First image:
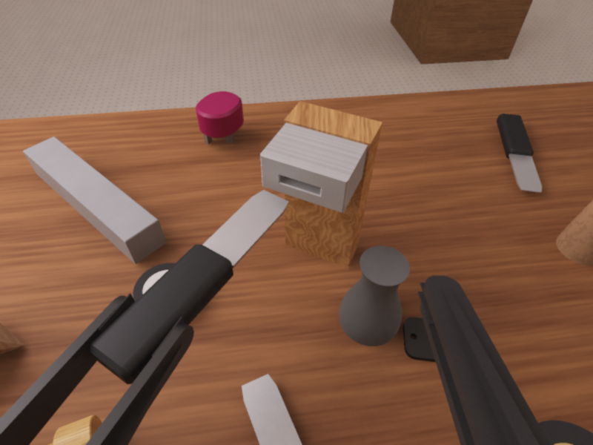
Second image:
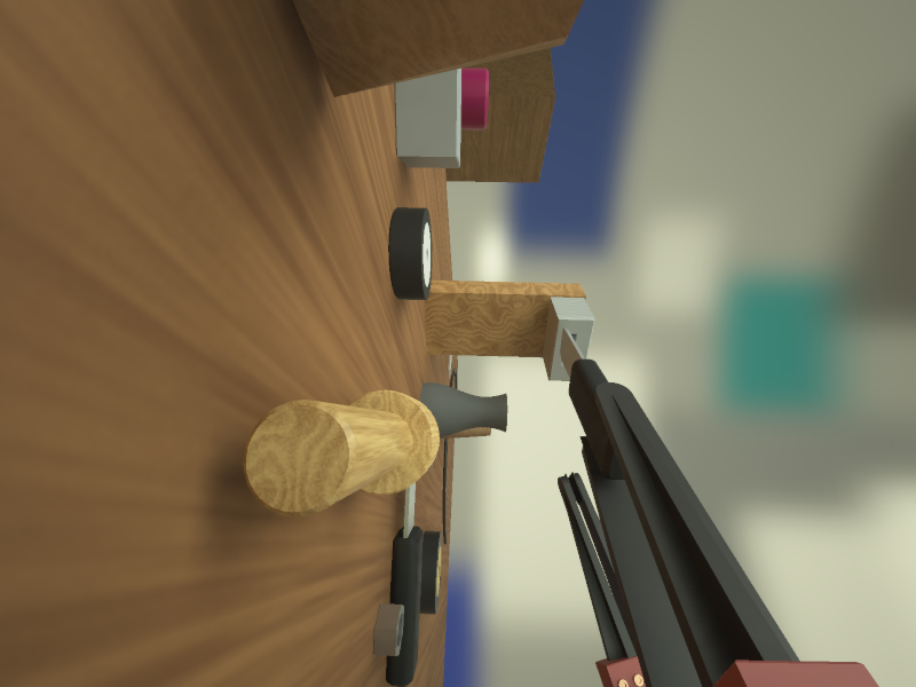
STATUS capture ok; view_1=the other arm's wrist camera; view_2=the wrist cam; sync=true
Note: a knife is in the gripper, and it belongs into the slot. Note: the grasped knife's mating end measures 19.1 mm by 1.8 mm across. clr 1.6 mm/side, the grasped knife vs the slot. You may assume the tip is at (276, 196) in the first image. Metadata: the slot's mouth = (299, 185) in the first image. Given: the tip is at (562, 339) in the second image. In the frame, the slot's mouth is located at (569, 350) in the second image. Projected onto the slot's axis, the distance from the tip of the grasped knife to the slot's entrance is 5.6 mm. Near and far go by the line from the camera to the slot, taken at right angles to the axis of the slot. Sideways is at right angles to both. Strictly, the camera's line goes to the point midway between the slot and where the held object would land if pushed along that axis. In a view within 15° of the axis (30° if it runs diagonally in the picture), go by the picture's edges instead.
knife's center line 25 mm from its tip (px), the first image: (246, 226)
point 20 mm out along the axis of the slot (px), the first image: (282, 211)
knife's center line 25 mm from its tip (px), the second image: (571, 357)
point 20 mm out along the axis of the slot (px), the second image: (575, 368)
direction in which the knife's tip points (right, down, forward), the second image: [0.02, -0.41, 0.91]
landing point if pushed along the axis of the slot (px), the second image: (560, 335)
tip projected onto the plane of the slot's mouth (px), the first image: (280, 189)
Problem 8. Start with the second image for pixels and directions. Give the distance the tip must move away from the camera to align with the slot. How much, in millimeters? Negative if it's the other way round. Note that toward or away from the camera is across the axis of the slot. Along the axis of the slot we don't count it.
12.5
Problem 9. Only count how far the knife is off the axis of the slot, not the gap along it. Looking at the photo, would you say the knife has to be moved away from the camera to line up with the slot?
Yes
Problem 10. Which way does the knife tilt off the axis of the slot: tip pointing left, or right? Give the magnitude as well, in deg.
3.5 deg left
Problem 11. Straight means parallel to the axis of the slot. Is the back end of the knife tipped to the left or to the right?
right
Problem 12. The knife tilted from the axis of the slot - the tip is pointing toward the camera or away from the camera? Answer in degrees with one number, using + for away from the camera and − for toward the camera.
6.9
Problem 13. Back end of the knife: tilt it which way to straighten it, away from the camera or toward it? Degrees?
Away from the camera, 6.9°
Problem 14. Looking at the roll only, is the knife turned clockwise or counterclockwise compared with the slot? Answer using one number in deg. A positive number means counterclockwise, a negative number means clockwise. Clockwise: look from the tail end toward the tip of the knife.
0.0
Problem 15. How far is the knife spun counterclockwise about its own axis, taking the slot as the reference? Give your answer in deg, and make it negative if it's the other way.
0.0
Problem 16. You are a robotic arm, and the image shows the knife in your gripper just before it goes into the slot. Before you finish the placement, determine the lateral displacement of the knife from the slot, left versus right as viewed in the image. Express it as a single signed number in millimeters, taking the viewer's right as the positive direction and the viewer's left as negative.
-1.9 mm
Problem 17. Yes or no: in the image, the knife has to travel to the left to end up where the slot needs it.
No
